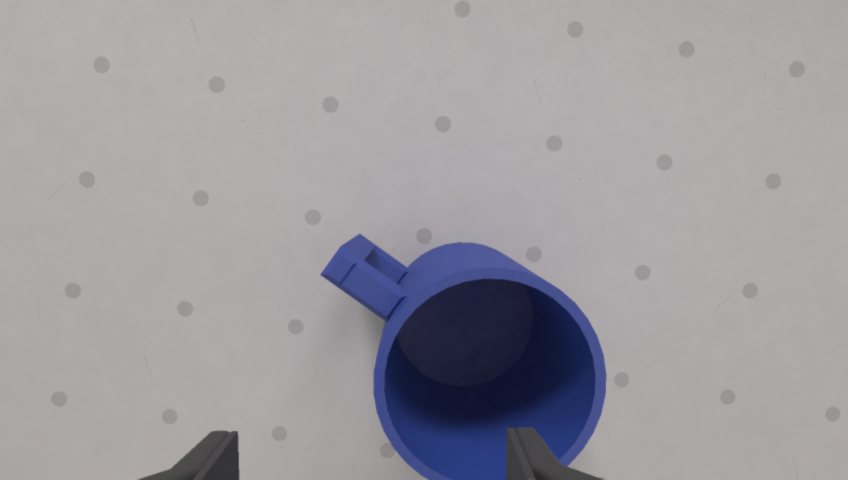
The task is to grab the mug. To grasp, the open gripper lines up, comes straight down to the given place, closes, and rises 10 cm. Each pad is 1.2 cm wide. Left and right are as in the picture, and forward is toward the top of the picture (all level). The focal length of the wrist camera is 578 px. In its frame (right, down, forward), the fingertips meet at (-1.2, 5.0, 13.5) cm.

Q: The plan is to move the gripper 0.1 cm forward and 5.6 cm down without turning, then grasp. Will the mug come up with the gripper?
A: Yes.
